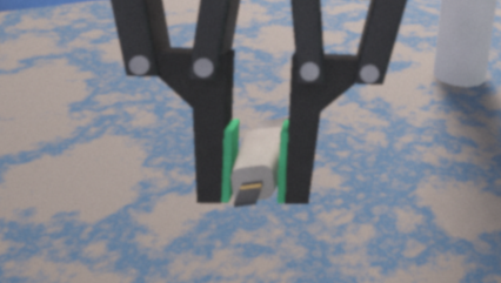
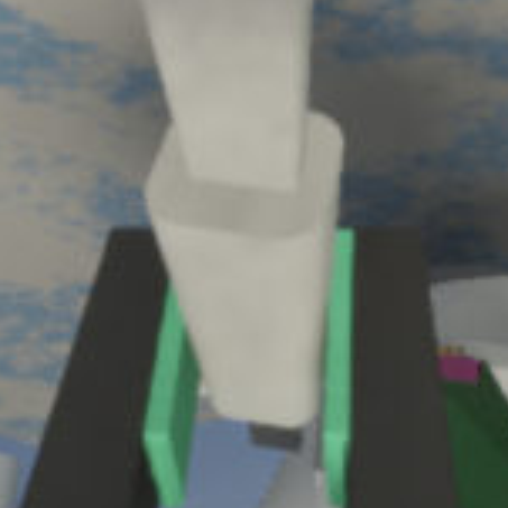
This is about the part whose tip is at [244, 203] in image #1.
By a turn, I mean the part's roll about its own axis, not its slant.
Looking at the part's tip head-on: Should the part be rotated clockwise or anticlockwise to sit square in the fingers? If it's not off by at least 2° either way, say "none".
Clockwise

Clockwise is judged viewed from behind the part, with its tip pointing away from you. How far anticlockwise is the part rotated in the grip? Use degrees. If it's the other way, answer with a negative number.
-8.7

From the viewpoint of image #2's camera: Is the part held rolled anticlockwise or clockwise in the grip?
Clockwise
